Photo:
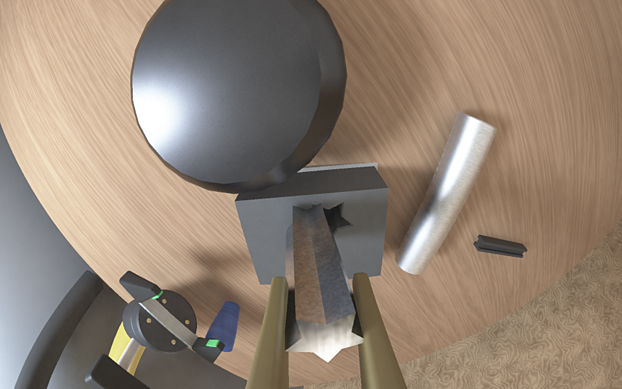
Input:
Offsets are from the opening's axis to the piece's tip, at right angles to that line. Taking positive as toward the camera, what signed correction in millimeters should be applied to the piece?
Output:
-2.4 mm
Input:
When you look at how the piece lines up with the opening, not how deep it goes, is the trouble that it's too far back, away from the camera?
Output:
No
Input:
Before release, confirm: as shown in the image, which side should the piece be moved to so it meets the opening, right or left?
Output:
Right
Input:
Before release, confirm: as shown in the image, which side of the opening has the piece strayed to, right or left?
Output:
Left
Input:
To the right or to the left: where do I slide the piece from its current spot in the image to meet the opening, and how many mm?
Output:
To the right, 13.5 mm
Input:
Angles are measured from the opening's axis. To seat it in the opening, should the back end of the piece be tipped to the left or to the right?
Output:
left
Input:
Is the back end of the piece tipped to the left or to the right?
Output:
right
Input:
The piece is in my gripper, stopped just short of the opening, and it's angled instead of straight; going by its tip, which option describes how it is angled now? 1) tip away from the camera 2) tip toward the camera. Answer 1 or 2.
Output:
1
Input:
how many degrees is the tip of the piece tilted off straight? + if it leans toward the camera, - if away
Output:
-8°
